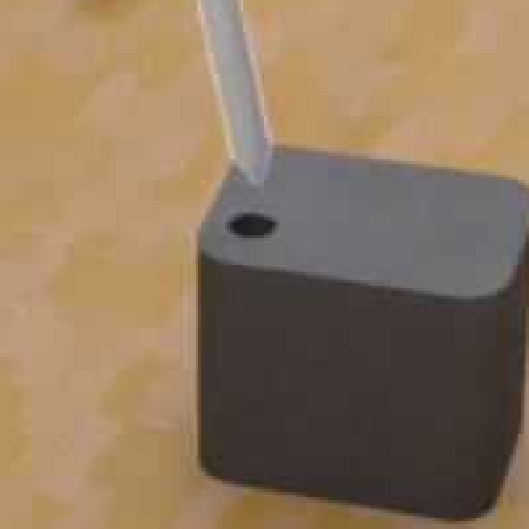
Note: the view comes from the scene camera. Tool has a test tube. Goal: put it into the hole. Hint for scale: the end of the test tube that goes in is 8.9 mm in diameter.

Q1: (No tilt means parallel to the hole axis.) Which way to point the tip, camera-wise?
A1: Away from the camera.
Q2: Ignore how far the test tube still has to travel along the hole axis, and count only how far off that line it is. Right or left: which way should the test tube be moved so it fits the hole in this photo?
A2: left
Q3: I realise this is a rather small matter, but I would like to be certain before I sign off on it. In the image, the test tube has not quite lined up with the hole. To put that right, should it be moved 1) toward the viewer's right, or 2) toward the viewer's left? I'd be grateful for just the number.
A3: 2
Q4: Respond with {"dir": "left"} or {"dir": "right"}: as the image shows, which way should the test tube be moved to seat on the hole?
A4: {"dir": "left"}
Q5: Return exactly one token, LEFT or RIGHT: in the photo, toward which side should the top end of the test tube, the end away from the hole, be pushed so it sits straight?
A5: RIGHT
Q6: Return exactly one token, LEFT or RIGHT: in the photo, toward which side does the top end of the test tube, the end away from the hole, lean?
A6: LEFT
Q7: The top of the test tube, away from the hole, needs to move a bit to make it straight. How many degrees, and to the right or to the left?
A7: 11° to the right
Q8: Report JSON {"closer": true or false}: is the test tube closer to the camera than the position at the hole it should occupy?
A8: {"closer": true}
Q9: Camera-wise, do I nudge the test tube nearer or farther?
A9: farther
